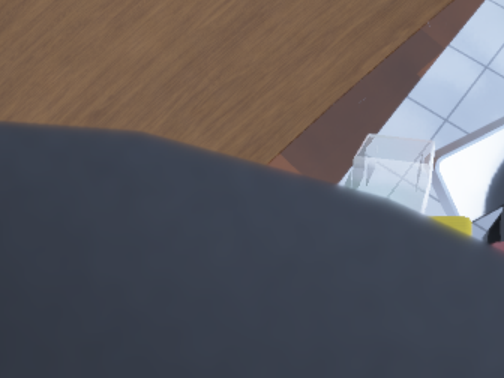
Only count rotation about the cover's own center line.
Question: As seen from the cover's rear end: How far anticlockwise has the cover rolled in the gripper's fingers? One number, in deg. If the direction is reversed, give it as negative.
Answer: -6
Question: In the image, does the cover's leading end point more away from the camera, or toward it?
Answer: away
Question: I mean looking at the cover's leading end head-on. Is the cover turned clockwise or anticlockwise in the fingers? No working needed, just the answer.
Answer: anticlockwise
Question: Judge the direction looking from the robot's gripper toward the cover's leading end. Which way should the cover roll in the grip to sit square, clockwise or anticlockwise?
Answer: anticlockwise
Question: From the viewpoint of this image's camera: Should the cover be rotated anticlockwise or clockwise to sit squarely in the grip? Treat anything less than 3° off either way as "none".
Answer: anticlockwise
